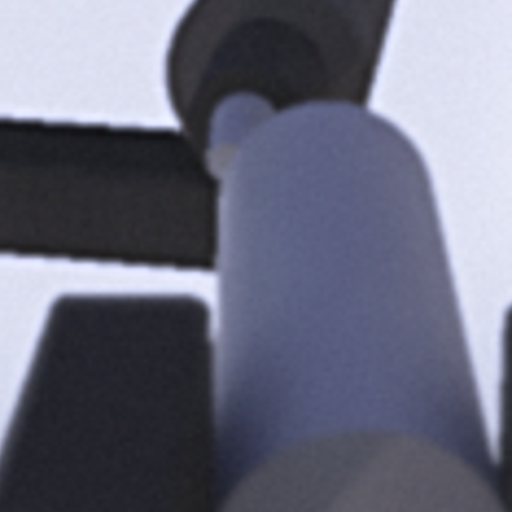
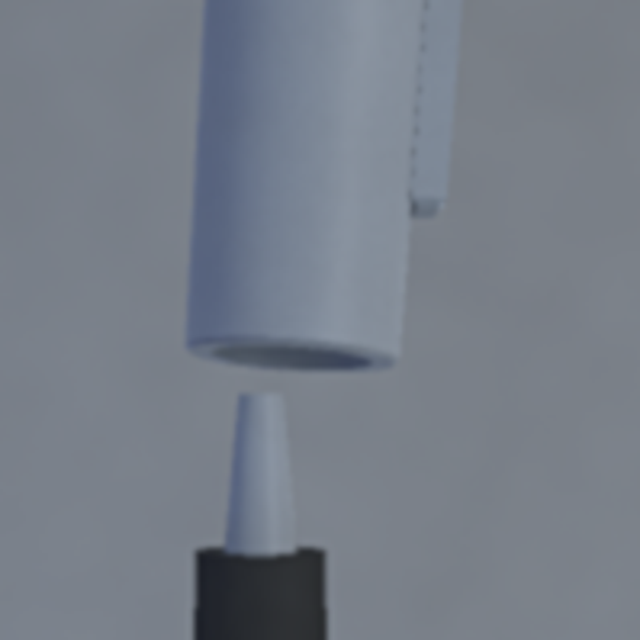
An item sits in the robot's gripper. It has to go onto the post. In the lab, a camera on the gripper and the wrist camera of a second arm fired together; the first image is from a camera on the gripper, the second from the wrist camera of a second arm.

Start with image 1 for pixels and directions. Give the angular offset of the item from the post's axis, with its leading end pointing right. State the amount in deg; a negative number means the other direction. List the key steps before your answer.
Leading end at [327, 204]
30 mm back along its center line: [343, 377]
If it were straight, that would be at [286, 345]
The difference has a component of 65.0 px right
At about 16.6 px/mm, that's 65.0 / 16.6 = 3.9 mm
Its rear end leans asin(3.9 / 30) = 7° that way, so its leading end points left
So: -7
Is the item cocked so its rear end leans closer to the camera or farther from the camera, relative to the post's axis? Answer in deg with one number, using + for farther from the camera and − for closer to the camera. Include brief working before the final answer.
Leading end at [327, 204]
30 mm back along its center line: [343, 377]
If it were straight, that would be at [286, 345]
The difference has a component of 11.1 px farther from the camera
At about 15.53 px/mm, that's 11.1 / 15.53 = 0.7 mm
Its rear end leans asin(0.7 / 30) = 1° that way, so its leading end points closer to the camera
So: 1
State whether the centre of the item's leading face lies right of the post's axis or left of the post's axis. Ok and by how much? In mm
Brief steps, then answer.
Leading end at [327, 204], post at [228, 162]
Gap along the axis ≈ 2.4 mm
Pushed straight on, it lands at [329, 195]
Its miss has a component of 106.3 px right
Scale that way ≈ 13.65 px/mm
Offset = 106.3 / 13.65 = 7.8 mm
So: Right, 7.8 mm
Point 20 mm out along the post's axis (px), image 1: [191, 244]
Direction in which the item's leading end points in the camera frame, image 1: [-0.01, -0.43, 0.90]
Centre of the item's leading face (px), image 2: [291, 358]
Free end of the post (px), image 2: [260, 393]
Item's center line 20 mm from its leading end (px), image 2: [311, 64]
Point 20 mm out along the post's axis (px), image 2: [260, 74]
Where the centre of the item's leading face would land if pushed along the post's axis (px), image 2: [291, 392]
